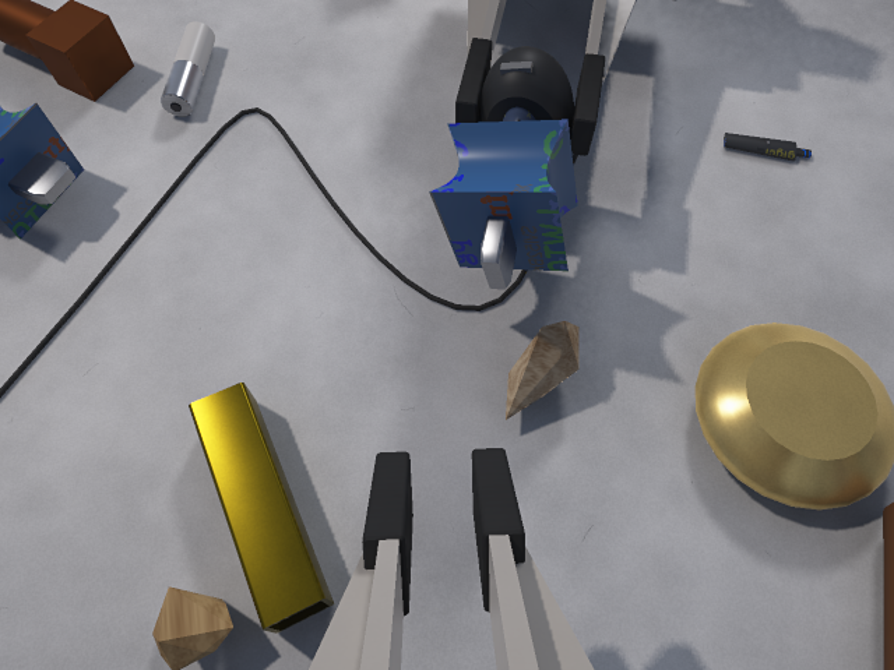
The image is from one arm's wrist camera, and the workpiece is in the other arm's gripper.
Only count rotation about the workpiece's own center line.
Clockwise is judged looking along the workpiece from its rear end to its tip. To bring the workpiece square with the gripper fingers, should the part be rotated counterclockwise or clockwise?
Counterclockwise
